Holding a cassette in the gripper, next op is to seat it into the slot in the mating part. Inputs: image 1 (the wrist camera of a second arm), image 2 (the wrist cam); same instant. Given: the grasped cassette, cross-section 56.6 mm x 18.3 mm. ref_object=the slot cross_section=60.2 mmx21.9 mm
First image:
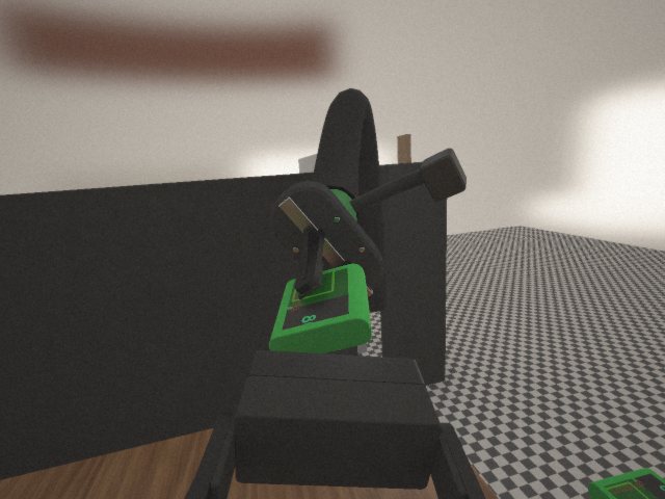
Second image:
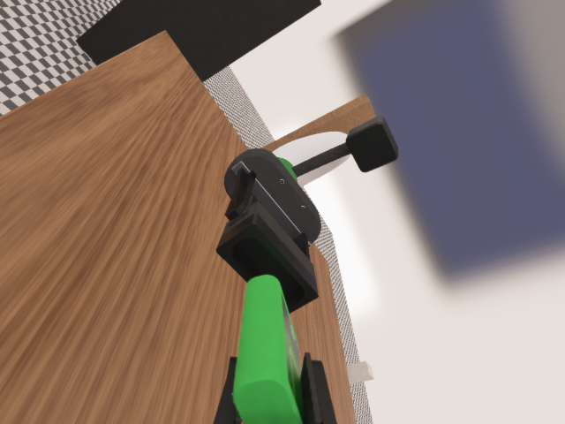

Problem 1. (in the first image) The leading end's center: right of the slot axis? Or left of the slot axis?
left

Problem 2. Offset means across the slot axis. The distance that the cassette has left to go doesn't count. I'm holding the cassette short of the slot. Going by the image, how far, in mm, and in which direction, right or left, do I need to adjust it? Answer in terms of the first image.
7 mm, right

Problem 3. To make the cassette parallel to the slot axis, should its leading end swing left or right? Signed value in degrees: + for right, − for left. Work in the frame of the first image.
+3

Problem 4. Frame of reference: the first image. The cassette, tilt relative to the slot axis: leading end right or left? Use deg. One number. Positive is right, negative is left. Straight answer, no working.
-3

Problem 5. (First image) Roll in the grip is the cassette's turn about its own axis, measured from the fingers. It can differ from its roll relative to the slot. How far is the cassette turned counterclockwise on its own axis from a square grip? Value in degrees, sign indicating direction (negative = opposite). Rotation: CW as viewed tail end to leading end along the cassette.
+21

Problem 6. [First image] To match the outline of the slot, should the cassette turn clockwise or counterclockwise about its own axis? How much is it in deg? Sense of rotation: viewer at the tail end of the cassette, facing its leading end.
counterclockwise, 23 deg

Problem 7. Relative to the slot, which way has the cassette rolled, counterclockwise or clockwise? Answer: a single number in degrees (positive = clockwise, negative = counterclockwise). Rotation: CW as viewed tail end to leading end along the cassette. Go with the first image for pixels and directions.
+23

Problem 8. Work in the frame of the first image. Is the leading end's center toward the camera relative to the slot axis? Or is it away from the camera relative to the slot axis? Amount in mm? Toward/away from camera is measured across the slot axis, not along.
0 mm

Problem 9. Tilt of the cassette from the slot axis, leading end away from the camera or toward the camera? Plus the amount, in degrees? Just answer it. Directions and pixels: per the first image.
away, 5 deg

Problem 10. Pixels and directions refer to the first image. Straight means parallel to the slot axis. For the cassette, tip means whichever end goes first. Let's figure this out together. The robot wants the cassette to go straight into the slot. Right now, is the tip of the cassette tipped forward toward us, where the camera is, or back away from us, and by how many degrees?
Back away from us, 5 degrees.
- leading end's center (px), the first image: (319, 341)
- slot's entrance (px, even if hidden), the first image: (333, 383)
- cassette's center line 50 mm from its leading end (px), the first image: (324, 290)
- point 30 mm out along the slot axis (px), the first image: (331, 343)
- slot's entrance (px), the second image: (269, 274)
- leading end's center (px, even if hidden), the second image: (273, 318)
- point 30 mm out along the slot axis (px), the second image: (266, 308)
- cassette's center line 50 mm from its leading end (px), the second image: (276, 408)
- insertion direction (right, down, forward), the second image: [0.00, -0.42, 0.91]
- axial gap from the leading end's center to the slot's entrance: 32 mm
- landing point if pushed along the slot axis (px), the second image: (274, 281)
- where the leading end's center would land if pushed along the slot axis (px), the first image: (318, 384)
